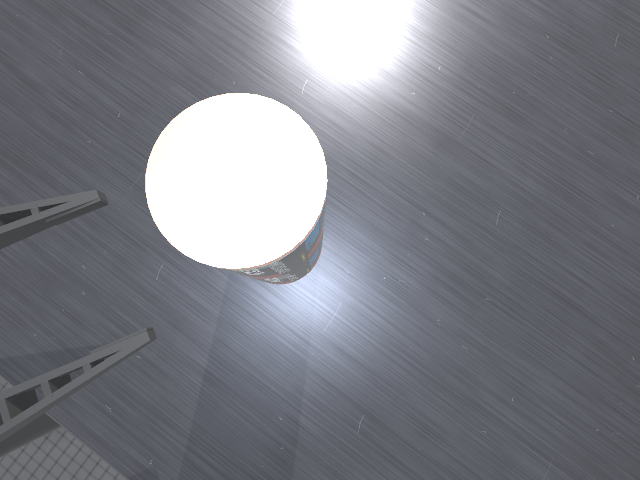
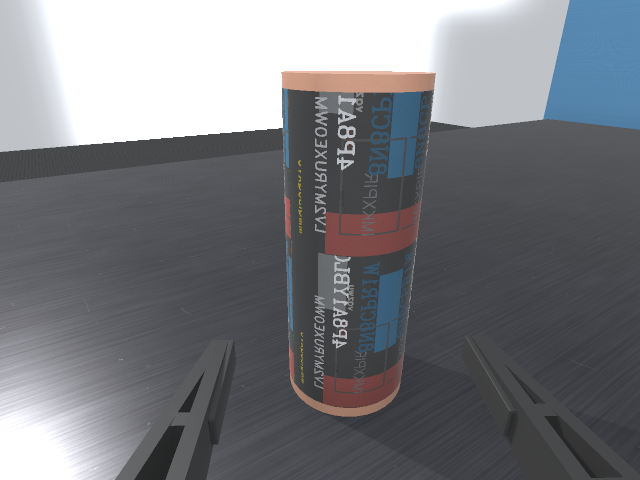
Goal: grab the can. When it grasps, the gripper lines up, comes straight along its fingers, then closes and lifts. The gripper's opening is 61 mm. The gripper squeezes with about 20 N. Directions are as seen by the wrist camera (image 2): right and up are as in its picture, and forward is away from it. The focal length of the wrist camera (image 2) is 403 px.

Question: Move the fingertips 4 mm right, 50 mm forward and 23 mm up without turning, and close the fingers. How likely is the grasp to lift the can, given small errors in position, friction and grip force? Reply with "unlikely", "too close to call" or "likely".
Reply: too close to call

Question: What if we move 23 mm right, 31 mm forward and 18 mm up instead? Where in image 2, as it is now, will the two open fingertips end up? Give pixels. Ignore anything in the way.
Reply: (322, 272) and (497, 270)

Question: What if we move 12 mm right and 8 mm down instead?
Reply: (282, 381) and (508, 376)

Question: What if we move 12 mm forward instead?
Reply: (244, 339) and (448, 336)
